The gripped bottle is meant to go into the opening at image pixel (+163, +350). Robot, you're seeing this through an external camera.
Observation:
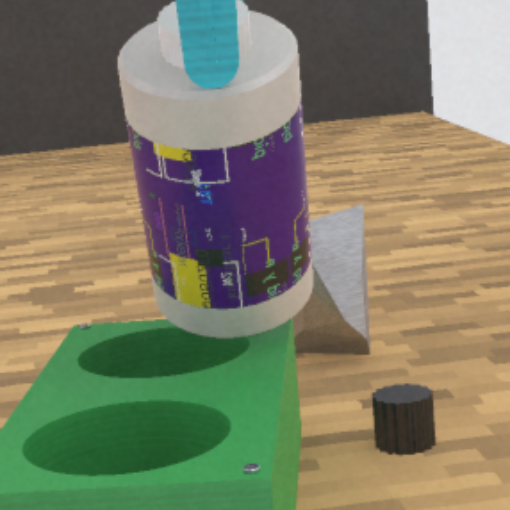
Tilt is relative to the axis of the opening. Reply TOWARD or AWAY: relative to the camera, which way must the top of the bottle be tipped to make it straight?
AWAY

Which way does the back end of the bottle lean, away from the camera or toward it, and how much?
Toward the camera, 25 degrees.

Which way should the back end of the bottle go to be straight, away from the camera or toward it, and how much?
Away from the camera, 25 degrees.

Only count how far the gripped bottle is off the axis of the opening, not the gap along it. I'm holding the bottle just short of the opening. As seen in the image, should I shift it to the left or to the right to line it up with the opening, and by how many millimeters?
To the left, 28 mm

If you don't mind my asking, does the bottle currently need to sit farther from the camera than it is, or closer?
closer

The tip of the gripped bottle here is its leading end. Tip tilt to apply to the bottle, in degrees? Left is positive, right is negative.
+2°
